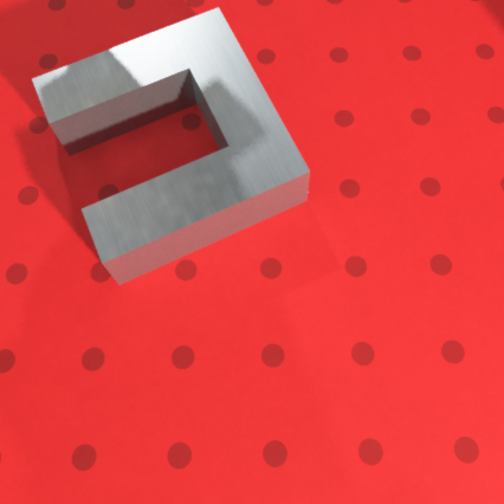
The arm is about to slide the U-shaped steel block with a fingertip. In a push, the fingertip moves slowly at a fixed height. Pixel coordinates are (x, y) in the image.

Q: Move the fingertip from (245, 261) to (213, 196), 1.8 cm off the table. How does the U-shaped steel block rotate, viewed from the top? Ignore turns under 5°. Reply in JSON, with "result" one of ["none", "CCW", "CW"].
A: {"result": "none"}
